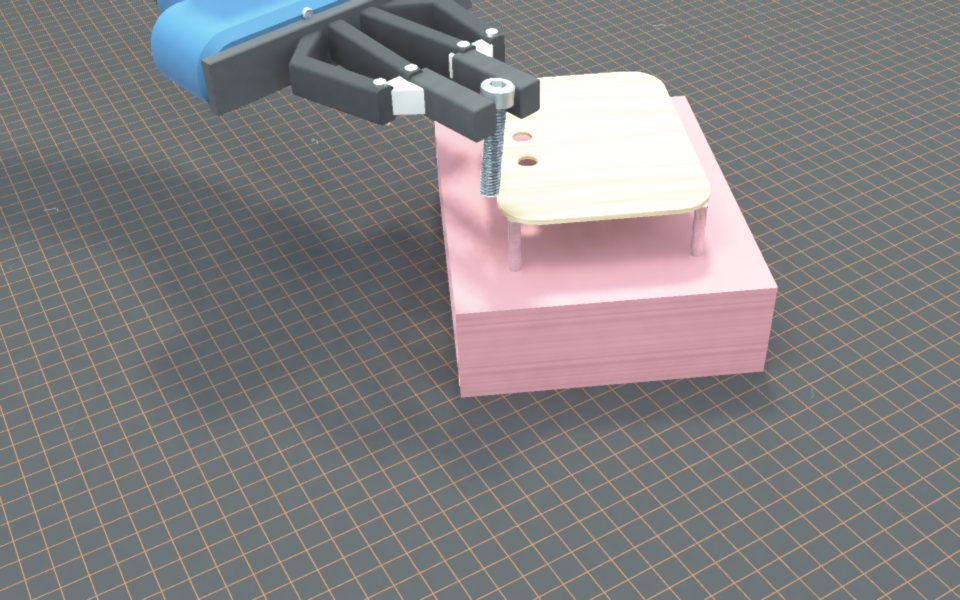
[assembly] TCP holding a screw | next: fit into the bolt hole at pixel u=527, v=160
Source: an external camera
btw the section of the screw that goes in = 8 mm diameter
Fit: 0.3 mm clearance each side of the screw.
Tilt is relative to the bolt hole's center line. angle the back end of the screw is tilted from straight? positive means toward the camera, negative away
-5°
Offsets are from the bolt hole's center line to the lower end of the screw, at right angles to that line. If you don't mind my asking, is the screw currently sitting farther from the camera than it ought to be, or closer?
closer
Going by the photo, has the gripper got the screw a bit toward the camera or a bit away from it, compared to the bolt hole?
A bit toward the camera, 36 mm.
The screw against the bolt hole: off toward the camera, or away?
toward the camera
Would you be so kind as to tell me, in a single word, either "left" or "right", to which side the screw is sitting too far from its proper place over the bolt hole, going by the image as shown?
left
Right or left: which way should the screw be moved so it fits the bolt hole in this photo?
right
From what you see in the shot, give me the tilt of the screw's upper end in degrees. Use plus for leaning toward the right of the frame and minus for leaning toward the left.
6°
